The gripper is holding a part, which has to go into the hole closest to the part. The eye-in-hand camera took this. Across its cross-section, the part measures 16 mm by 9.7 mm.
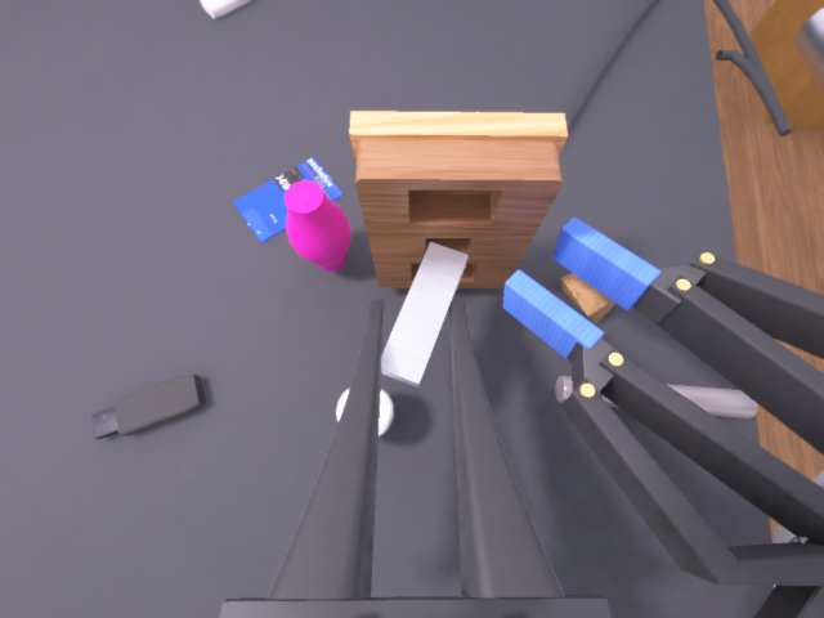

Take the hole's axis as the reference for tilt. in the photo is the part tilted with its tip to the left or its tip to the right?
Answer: right
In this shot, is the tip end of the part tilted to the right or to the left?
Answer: It's tilted to the right.
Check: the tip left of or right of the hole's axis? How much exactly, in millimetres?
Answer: right, 0.4 mm
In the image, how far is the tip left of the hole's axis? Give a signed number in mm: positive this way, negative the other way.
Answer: -0.4
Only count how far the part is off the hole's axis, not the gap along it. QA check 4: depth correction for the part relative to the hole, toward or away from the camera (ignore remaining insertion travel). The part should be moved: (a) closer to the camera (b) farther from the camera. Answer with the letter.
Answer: b
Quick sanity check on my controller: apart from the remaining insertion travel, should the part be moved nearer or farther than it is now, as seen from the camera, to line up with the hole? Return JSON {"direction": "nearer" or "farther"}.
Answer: {"direction": "farther"}
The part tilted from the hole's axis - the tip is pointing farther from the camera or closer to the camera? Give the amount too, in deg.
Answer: farther, 2°
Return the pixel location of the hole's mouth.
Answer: [447, 245]
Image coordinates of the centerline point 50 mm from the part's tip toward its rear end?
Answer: [402, 368]
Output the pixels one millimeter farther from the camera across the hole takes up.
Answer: 1.2
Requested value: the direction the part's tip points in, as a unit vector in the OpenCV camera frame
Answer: [0.36, -0.88, 0.32]
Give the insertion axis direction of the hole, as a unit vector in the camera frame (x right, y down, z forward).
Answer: [0.00, -0.94, 0.33]
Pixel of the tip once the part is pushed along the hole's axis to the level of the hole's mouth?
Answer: [448, 242]
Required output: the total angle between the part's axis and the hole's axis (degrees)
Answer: 21°
